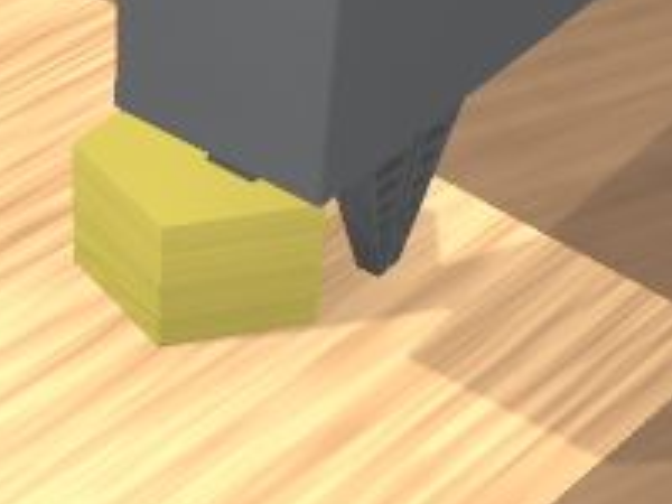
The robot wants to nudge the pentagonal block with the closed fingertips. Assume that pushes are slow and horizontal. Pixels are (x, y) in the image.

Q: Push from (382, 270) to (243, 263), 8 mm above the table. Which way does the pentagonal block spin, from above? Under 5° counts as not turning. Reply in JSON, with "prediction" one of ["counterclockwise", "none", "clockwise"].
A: {"prediction": "clockwise"}

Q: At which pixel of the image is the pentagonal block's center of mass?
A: (209, 209)
